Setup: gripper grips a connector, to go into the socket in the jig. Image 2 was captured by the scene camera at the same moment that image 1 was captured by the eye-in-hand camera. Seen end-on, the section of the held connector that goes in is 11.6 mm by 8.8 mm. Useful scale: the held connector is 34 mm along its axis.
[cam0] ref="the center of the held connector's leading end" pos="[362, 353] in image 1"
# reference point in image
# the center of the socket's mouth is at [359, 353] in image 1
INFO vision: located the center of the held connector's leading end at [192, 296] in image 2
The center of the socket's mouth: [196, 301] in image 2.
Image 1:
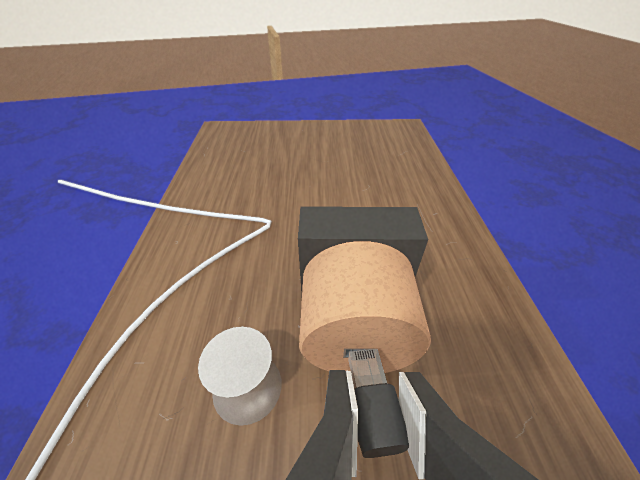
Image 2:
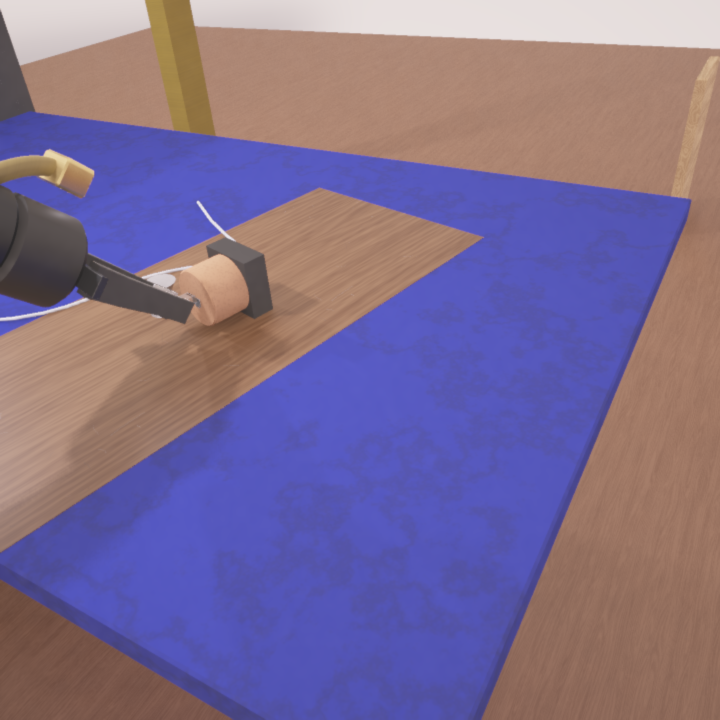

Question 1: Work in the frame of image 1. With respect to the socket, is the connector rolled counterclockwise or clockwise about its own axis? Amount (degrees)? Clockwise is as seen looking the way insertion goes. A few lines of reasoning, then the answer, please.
Across its tip, its midline runs from [348, 355] to [376, 352]
Matched to the socket, that would run from [348, 355] to [376, 352]
So it's rolled about 0°
Final answer: 0°

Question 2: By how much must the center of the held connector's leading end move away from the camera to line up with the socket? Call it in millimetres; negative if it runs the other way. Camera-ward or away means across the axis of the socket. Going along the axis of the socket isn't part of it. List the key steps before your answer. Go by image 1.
Image 1: tip at [362, 353], socket at [359, 353]
Image 2: tip at [192, 296], socket at [196, 301]
Let g be the gap along the axis, d the offset away from image 1's camera, and s the offset to the right in image 1
s ≈ 1.1 mm
In image 1 it looks 0.3 mm out along the axis: 0.9 g + 0.43 d = 0.3
In image 2 it looks -5.2 mm across the axis (down is positive): 0.91 d + 0.42 s = -5.2
Solving: g = 3.3 mm, d = -6.2 mm
Final answer: 6.2

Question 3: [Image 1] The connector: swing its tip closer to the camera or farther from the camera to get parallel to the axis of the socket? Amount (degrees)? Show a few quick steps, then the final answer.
If it were straight, the connector would be seen about 65° from end-on
It's seen about 63° from end-on
Its tail end leans 65 - 63 = 2° closer to the camera, so its tip points farther from the camera
Final answer: 2° closer

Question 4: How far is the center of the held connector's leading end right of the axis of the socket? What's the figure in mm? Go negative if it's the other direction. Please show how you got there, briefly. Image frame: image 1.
Tip at [362, 353], socket at [359, 353]
Gap along the axis ≈ 3.2 mm
Pushed straight in, it lands at [361, 346]
Its miss has a component of 2.7 px right
Scale that way ≈ 2.37 px/mm
Offset = 2.7 / 2.37 = 1.1 mm
Final answer: 1.1

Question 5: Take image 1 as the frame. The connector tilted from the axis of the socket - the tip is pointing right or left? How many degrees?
8° left

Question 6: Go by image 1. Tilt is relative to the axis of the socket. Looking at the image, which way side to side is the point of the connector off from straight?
Left
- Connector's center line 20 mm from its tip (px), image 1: [374, 405]
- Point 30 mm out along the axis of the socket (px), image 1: [366, 432]
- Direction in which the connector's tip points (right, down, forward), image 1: [-0.12, -0.66, 0.75]
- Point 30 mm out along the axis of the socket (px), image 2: [168, 315]
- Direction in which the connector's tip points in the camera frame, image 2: [0.60, -0.46, 0.65]
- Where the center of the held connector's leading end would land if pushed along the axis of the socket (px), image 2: [195, 295]

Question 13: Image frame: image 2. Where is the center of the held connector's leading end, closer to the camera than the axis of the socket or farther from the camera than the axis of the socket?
Closer

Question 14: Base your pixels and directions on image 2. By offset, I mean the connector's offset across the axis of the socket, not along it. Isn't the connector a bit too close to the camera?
Yes
